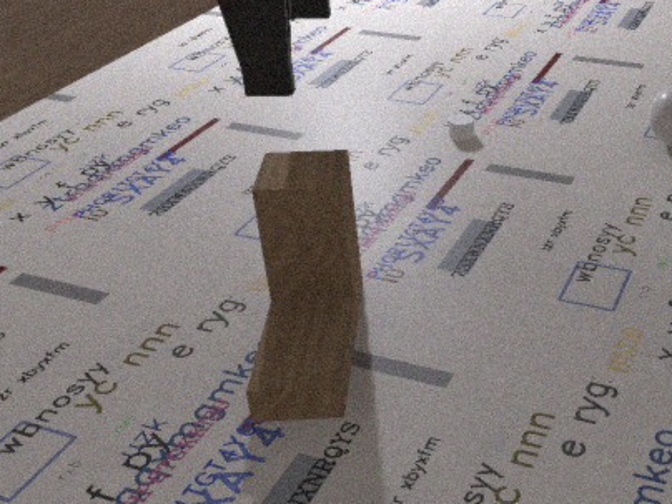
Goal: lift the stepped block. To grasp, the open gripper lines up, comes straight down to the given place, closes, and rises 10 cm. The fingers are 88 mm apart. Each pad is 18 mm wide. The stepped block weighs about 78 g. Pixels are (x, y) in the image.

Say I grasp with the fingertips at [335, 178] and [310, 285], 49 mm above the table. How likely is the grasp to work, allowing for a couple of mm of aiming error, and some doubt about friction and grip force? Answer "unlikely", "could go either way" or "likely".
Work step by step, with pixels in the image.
Way in: clear.
The fingers overlap it by 25 mm from their tips.
Width at the pads: 34 mm
Once gripped, the pads press on it head-on.
Weight: about 78 g
Center of mass: [310, 270], 15 mm horizontally from the middle of where it's gripped
The pads can hold that.
Answer: likely
